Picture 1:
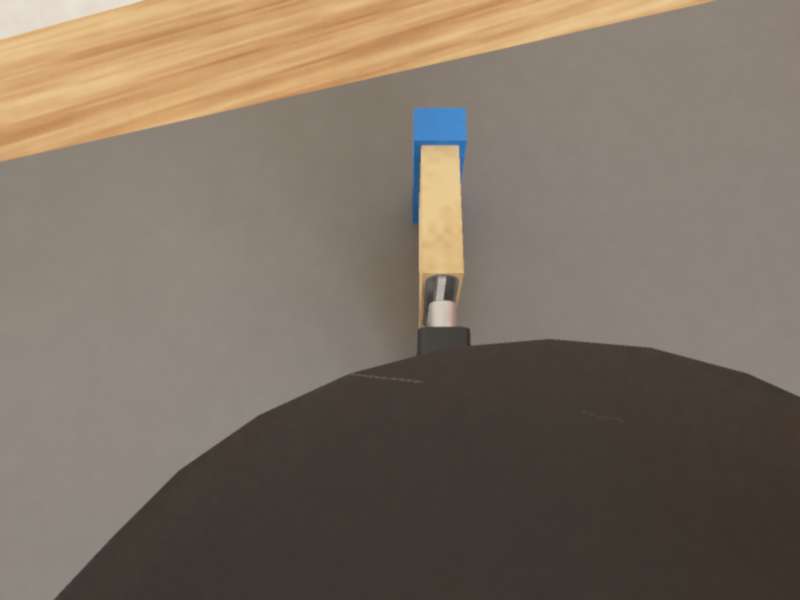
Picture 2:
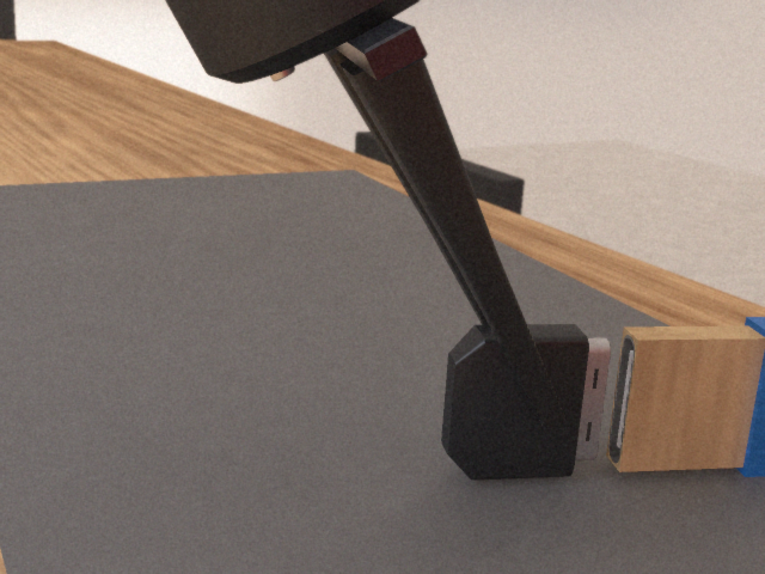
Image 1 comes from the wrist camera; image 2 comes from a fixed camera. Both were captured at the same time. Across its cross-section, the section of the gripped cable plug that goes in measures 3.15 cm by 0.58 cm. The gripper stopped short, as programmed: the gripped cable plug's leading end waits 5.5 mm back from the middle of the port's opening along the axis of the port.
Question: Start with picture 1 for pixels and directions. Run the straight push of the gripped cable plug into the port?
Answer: Yes. It's lined up and straight, so push it straight in.
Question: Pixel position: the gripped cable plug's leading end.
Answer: [439, 325]
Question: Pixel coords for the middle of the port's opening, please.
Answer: [439, 304]
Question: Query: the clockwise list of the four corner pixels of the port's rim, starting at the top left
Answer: [428, 275], [457, 275], [448, 327], [424, 327]
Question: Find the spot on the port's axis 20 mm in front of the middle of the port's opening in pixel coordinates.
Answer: [441, 386]
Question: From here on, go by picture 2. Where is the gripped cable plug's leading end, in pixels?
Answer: [599, 400]
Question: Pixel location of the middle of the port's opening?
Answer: [621, 399]
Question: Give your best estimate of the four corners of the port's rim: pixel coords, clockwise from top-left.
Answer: [624, 334], [635, 344], [618, 463], [608, 452]
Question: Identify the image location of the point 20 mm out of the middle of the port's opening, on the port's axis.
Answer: [542, 401]
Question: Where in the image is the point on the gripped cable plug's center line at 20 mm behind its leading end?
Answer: [520, 401]
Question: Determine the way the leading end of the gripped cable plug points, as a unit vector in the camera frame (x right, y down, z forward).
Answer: [0.98, 0.00, 0.19]
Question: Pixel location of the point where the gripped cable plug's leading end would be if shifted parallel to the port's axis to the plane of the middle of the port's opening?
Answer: [621, 399]
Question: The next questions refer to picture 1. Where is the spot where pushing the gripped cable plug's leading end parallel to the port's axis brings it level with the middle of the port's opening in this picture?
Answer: [438, 303]
